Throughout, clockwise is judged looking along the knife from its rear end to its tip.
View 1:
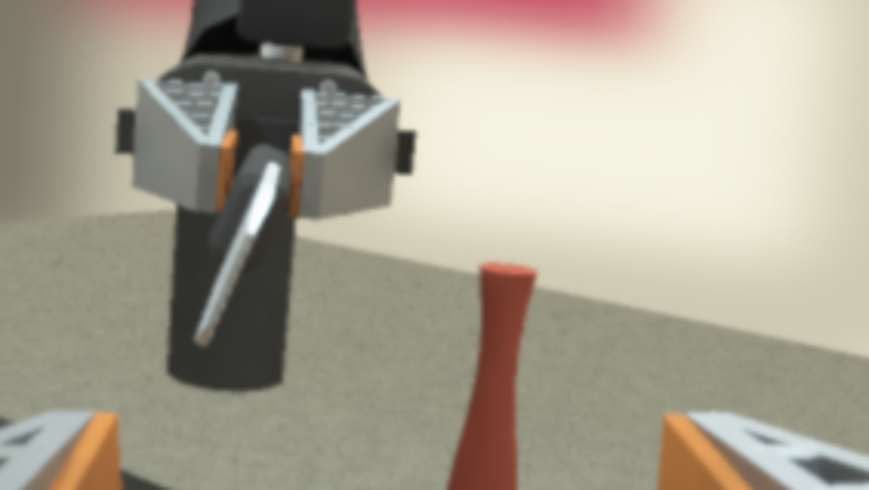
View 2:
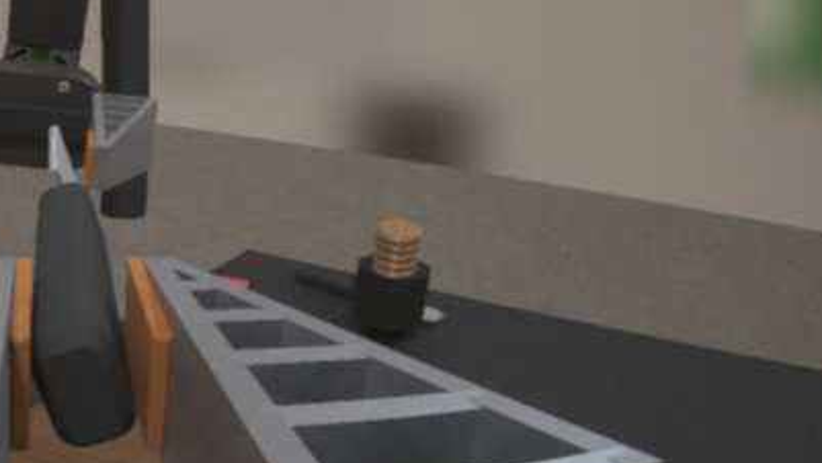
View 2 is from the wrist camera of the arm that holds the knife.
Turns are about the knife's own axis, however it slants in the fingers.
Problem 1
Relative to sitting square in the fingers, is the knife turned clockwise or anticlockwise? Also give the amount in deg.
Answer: anticlockwise, 20°
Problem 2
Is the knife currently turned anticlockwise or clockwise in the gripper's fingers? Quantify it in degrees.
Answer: anticlockwise, 20°
